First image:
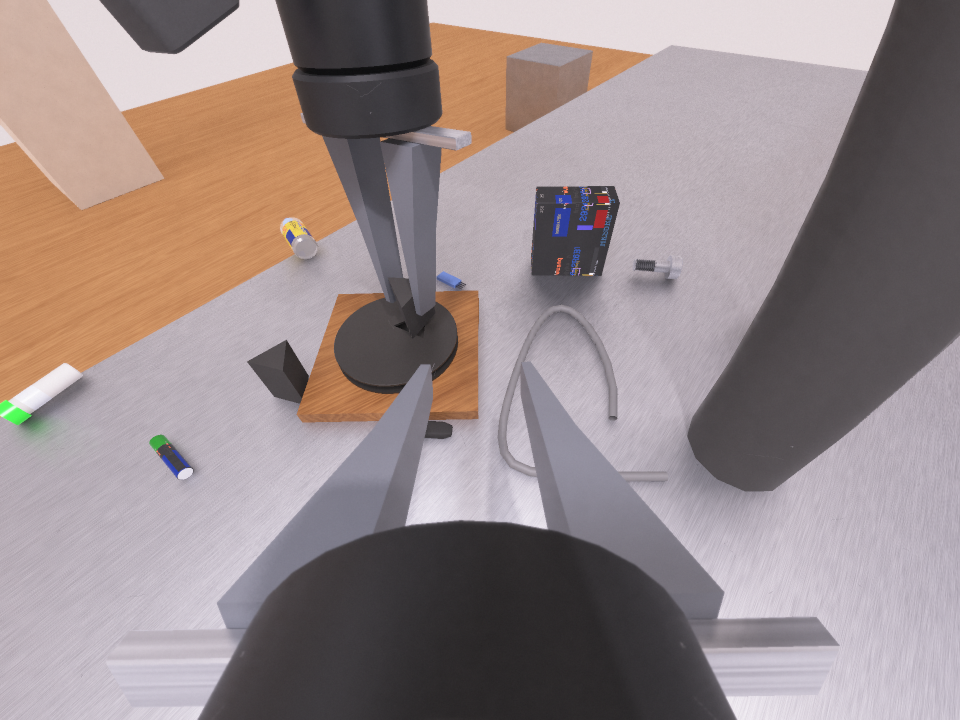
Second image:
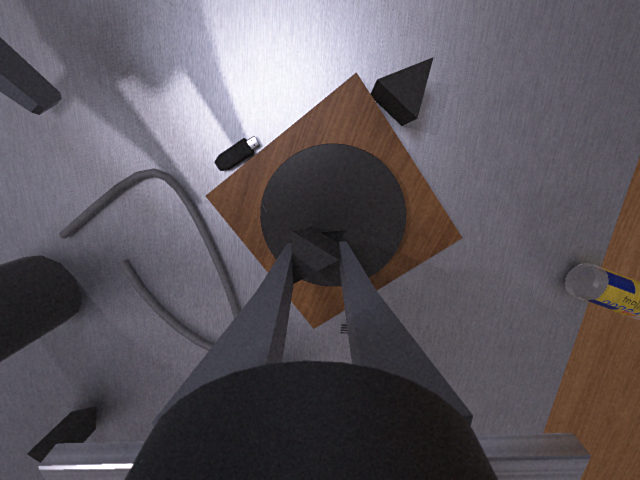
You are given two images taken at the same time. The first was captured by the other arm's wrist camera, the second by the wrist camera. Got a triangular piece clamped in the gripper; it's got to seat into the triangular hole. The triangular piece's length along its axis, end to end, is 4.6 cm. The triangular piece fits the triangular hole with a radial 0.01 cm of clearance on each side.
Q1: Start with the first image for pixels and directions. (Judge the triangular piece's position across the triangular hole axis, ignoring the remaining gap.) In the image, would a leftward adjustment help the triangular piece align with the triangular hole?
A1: Yes
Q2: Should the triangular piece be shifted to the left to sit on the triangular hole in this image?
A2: Yes
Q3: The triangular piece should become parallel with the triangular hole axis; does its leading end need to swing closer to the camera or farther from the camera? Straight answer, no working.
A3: Closer
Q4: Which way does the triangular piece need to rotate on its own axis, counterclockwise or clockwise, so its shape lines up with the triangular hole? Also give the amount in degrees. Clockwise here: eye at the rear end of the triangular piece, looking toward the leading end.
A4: Counterclockwise, 35 degrees
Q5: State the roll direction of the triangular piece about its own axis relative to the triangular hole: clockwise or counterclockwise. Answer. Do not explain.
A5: Clockwise
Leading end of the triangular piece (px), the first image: [416, 320]
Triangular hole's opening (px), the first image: [414, 325]
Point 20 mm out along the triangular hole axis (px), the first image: [410, 307]
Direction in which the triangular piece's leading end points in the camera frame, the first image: [0.02, 0.45, 0.89]
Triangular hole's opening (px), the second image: [325, 244]
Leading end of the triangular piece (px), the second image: [323, 248]
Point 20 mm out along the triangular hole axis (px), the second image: [323, 253]
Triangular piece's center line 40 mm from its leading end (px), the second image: [309, 257]
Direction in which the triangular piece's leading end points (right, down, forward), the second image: [0.21, -0.10, 0.97]
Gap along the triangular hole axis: 4.2 mm
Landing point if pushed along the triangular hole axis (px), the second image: [323, 246]
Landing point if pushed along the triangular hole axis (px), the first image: [416, 324]
